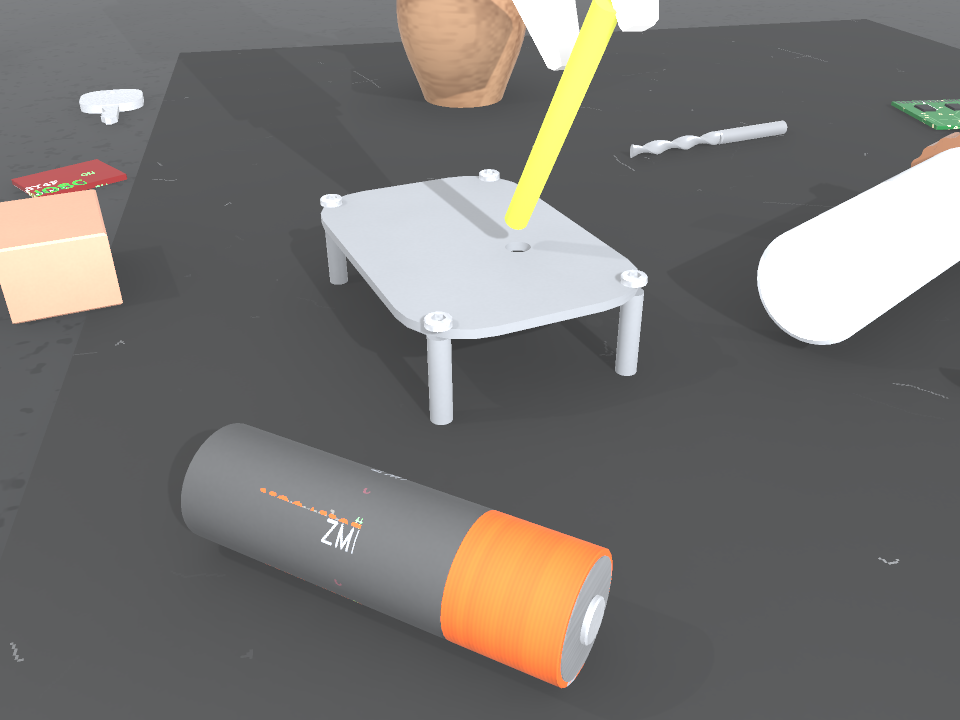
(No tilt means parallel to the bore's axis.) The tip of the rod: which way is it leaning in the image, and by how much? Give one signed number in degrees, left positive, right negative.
15°
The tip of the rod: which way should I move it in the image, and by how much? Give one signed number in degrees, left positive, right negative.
-15°
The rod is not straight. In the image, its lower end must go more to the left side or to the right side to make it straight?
right
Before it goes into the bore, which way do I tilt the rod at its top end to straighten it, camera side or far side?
Far side
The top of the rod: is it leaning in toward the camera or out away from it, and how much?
In toward the camera, 29 degrees
